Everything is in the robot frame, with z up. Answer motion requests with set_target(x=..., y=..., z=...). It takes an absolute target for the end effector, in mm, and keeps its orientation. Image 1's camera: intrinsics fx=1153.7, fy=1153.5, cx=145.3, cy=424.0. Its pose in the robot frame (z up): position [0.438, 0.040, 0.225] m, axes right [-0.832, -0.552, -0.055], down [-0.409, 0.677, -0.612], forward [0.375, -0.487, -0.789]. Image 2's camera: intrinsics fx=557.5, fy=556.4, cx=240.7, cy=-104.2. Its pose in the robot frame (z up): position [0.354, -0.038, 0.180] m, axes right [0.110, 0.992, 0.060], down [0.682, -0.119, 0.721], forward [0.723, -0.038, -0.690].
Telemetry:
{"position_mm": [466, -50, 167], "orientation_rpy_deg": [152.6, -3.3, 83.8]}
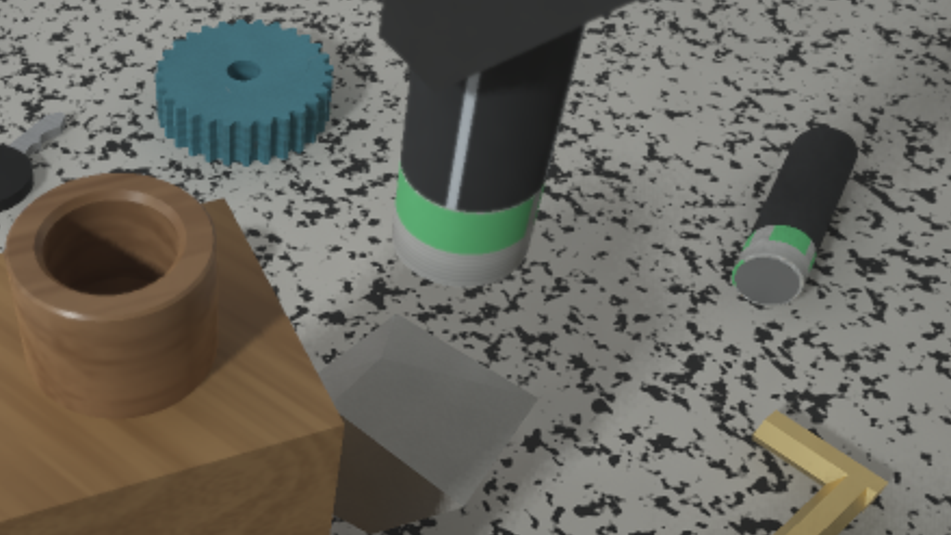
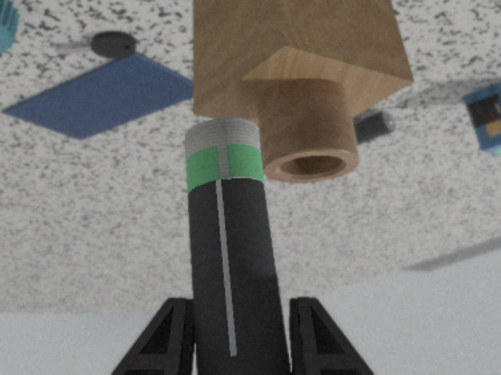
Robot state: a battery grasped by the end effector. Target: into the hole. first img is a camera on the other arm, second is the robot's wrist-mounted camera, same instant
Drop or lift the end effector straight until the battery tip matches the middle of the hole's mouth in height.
set_target(x=466, y=-50, z=165)
